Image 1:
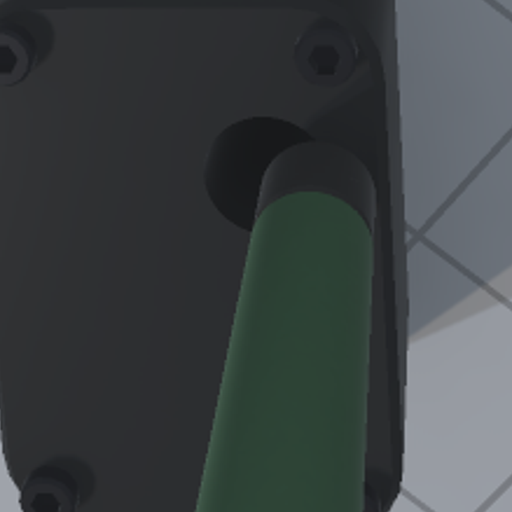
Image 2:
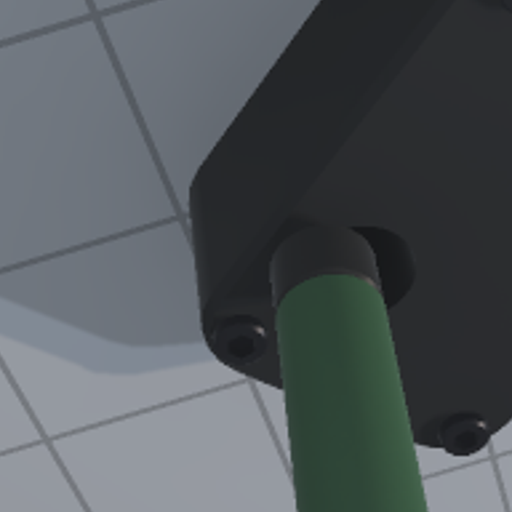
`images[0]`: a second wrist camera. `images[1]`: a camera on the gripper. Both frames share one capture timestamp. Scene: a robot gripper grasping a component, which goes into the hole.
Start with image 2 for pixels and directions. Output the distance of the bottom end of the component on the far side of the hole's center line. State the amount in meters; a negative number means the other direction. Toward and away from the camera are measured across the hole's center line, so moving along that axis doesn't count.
-0.0040

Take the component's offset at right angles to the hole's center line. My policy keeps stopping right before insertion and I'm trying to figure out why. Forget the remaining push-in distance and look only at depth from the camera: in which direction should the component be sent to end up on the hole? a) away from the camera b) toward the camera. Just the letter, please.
a

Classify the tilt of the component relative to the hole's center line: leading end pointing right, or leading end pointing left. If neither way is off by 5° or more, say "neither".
neither

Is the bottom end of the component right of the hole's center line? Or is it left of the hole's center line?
Left
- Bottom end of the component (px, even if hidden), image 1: (318, 189)
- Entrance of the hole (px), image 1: (267, 176)
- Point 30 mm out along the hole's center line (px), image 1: (211, 413)
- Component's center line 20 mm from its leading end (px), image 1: (301, 331)
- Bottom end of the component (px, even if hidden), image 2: (322, 261)
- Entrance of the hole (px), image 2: (358, 273)
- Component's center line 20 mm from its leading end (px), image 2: (342, 390)
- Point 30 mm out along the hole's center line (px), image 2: (409, 473)
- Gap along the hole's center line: 0.0015 m
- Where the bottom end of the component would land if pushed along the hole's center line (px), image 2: (320, 253)
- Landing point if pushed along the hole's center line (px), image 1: (320, 180)
